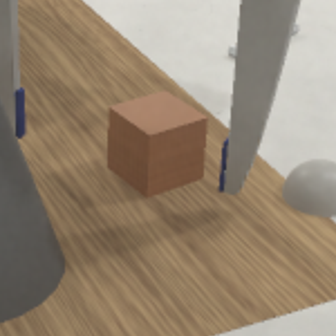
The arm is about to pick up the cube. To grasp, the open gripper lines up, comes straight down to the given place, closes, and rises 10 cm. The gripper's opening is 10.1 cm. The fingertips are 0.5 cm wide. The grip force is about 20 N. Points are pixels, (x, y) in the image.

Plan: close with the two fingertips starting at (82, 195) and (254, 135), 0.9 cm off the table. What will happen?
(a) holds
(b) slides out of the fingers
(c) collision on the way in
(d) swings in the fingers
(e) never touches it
a
